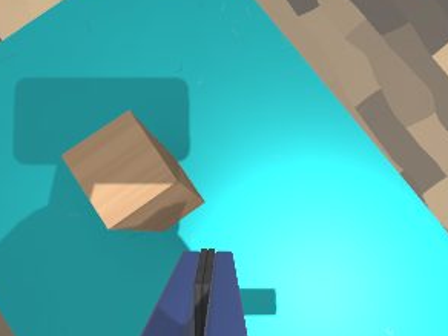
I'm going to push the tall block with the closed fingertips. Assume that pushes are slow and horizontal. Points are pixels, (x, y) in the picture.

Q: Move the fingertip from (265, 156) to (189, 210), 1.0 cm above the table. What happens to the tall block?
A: It slides, and turns clockwise by about 45° (seen from above).
